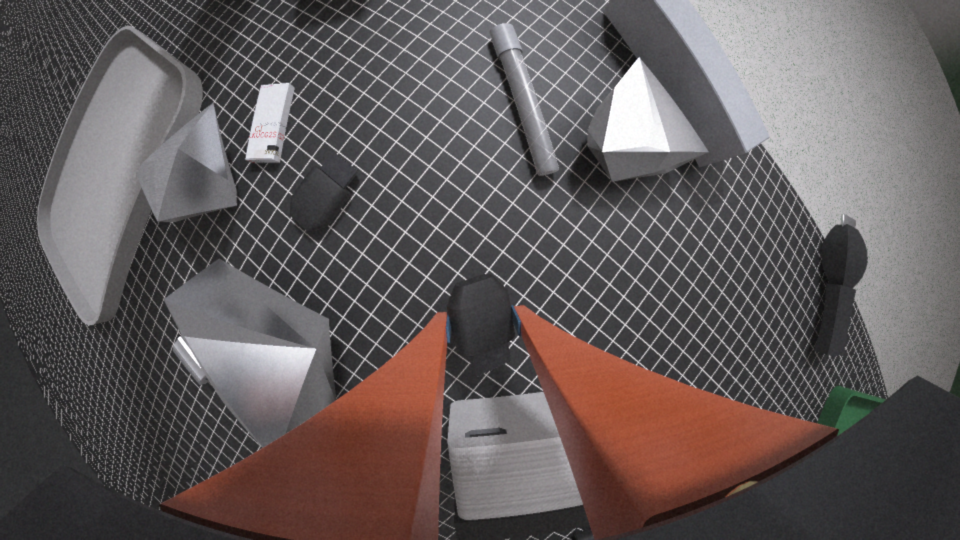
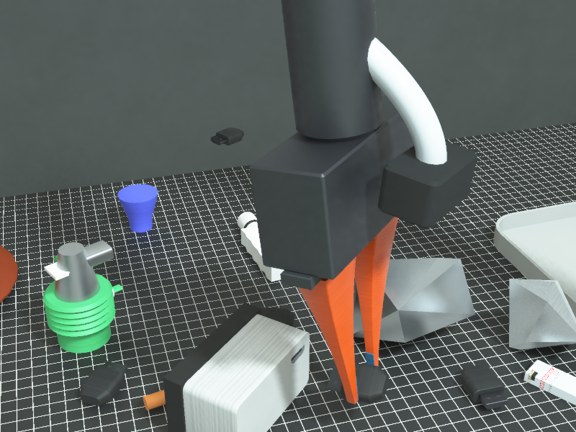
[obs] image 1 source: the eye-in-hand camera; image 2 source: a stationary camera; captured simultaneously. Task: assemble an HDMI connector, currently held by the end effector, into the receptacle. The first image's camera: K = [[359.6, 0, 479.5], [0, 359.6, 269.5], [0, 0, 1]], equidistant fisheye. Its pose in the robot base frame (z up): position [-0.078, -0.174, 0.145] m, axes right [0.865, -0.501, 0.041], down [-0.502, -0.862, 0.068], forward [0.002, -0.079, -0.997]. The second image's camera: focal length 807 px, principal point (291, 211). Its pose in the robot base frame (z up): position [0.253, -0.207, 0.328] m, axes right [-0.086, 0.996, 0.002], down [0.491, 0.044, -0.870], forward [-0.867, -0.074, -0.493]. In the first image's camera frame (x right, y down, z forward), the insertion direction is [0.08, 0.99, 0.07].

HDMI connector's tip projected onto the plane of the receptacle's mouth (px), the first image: (495, 426)

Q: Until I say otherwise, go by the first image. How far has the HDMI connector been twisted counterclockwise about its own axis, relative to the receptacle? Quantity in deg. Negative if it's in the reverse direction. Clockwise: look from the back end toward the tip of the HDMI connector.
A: 26.1

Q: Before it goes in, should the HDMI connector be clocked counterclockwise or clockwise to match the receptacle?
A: clockwise
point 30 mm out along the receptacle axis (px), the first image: (478, 353)
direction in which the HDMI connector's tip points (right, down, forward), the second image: [-0.90, -0.05, 0.44]
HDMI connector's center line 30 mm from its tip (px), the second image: (382, 386)
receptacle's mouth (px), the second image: (297, 355)

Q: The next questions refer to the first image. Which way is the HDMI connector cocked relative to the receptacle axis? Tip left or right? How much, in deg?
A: right, 5.8 degrees
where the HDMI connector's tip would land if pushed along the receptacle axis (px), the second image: (294, 363)
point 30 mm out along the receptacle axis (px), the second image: (345, 373)
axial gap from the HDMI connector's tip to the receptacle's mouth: 23.5 mm
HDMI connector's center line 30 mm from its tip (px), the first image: (475, 284)
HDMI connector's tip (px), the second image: (331, 378)

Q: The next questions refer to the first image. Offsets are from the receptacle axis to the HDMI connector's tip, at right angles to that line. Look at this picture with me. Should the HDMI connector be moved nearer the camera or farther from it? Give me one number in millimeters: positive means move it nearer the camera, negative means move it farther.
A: +3.8 mm
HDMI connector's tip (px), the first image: (490, 367)
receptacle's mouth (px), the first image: (485, 432)

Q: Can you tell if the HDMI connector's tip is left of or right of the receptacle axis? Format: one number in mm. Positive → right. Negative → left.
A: 3.6

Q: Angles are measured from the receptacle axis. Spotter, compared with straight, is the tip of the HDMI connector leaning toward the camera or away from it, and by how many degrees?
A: Away from the camera, 10.3°

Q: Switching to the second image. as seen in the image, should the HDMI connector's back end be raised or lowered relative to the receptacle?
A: it should be lowered.

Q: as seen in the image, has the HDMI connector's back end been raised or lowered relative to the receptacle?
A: it's been raised.
